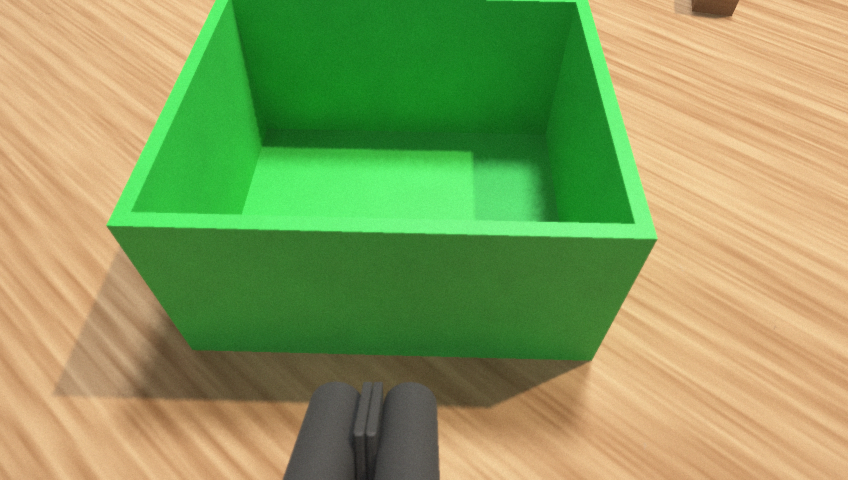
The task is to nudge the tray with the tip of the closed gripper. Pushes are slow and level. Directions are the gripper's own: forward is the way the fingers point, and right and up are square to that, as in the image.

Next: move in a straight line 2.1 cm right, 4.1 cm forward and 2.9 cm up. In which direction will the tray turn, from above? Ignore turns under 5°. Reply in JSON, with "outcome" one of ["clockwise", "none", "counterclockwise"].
{"outcome": "counterclockwise"}

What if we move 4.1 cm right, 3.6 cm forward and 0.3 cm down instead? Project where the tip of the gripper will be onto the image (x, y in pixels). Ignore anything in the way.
(534, 357)
